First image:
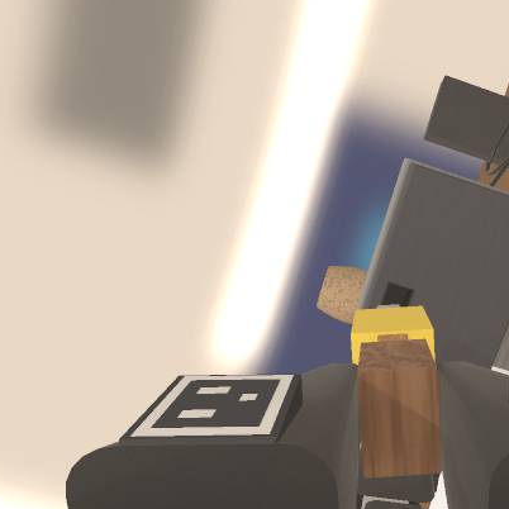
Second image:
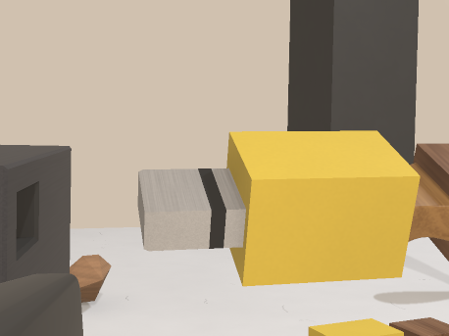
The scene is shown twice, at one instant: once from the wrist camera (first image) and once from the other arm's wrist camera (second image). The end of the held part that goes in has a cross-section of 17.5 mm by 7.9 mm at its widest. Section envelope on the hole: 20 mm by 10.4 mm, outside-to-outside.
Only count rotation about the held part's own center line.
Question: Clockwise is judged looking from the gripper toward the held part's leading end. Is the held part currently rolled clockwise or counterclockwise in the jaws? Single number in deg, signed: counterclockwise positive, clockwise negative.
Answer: +3
